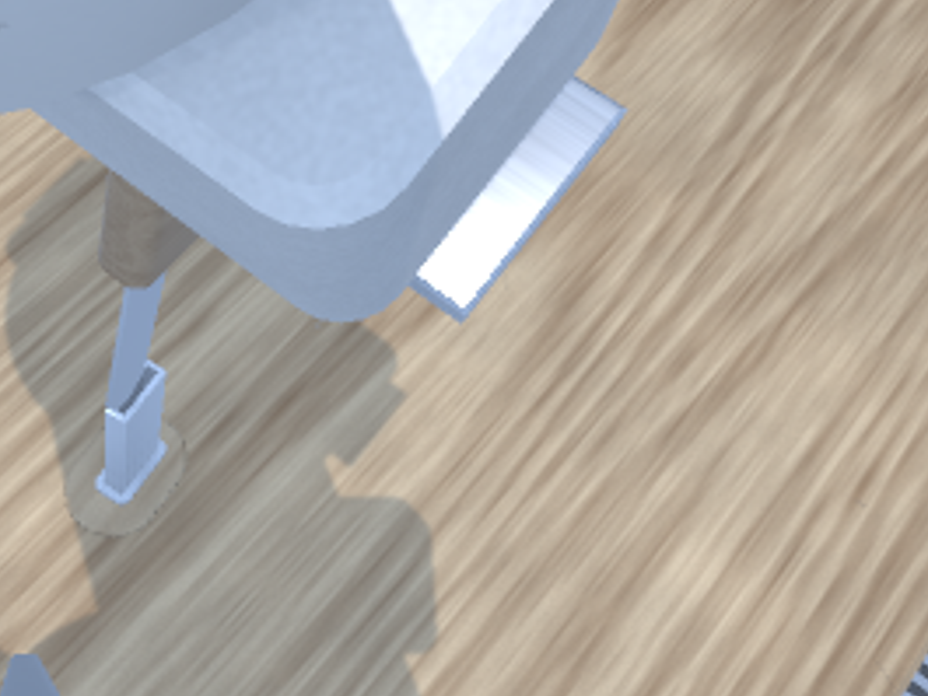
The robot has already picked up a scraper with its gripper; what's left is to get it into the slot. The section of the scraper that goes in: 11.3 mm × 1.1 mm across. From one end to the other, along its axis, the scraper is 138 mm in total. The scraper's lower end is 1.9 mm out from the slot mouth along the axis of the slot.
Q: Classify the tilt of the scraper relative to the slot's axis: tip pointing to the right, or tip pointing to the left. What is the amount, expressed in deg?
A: 4° left

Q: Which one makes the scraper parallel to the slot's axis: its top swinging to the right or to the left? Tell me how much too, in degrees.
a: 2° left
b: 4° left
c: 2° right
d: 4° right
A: b

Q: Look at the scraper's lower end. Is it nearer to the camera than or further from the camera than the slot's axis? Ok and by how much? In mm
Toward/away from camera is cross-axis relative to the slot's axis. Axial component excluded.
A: 4.6 mm nearer

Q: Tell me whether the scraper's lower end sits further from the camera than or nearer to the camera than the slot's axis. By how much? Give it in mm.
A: 4.6 mm nearer

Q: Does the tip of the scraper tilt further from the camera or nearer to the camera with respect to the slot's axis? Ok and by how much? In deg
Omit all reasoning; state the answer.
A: 2° further

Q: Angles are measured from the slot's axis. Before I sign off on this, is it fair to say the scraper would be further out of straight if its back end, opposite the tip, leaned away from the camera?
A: No

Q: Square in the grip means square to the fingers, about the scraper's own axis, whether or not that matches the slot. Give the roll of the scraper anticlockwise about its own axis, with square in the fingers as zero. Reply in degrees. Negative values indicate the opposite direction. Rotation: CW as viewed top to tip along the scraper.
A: 0
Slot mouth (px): (136, 389)
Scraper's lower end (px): (121, 403)
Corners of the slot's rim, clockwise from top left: (148, 364), (158, 371), (124, 414), (113, 407)
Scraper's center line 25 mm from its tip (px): (131, 351)
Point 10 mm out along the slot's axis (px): (137, 367)
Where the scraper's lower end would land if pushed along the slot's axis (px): (121, 407)
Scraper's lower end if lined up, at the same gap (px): (136, 385)
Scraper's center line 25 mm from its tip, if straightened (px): (124, 346)
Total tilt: 4°
